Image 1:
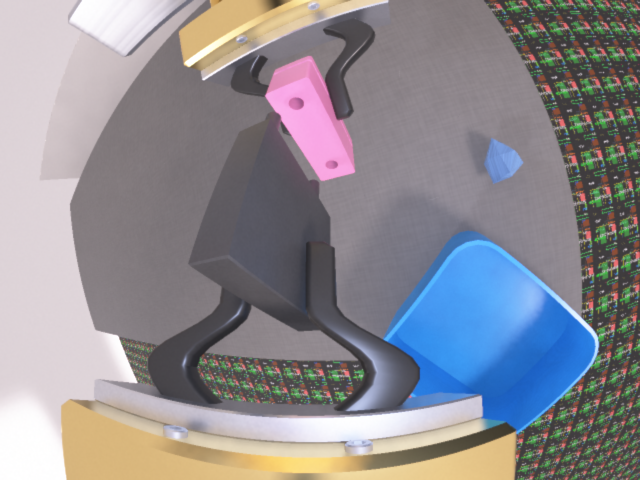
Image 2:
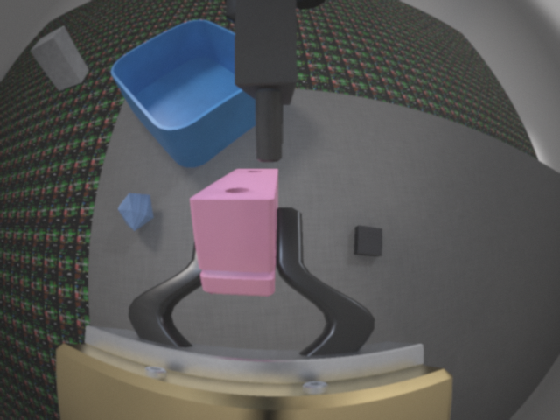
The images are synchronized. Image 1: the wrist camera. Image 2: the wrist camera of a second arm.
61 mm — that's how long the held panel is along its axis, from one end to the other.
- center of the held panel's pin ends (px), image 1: (295, 153)
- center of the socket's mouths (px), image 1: (315, 136)
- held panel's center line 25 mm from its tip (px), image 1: (287, 199)
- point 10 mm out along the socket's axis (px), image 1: (315, 153)
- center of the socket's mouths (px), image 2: (248, 178)
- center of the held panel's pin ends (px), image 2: (273, 150)
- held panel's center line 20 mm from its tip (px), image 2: (272, 81)
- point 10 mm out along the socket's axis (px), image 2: (247, 145)
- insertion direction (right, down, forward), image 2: [-0.01, 0.95, 0.31]
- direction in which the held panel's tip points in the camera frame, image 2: [0.01, 0.92, 0.40]
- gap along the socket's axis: 8.4 mm
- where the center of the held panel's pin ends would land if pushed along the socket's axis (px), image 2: (273, 179)
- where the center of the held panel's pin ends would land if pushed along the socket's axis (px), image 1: (297, 139)
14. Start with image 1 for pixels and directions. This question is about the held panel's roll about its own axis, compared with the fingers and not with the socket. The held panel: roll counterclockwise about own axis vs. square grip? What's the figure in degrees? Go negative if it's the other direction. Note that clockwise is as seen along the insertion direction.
23
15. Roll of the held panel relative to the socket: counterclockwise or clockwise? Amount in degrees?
1 degree clockwise
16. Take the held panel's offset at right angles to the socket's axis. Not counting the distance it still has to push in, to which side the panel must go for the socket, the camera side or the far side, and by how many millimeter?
To the camera side, 2.2 mm.
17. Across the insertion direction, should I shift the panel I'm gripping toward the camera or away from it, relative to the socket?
I should shift it toward the camera.
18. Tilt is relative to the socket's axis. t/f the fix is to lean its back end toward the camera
false
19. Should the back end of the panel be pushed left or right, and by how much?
Right, 2°
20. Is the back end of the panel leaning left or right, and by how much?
Left, 2°
